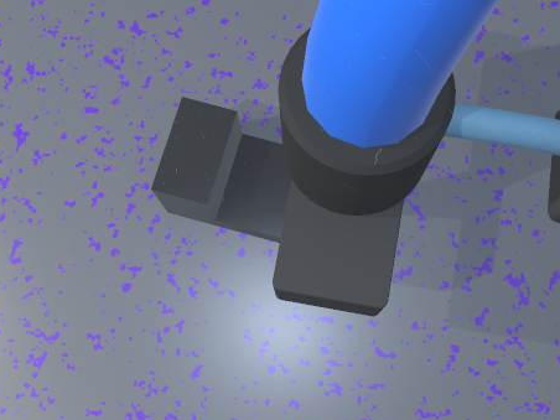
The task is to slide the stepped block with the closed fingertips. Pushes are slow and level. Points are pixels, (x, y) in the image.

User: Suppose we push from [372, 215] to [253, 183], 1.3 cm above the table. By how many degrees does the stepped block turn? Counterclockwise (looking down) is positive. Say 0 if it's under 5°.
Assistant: 0
